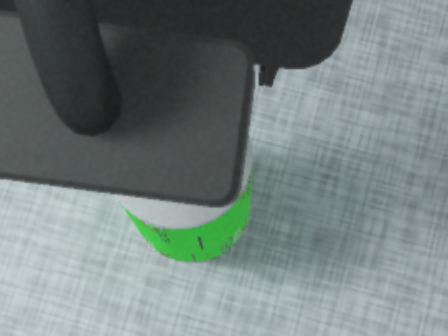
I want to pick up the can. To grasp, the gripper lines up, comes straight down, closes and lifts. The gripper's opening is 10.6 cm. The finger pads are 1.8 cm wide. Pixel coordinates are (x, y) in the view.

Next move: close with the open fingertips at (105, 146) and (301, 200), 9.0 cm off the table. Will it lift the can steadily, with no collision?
Yes
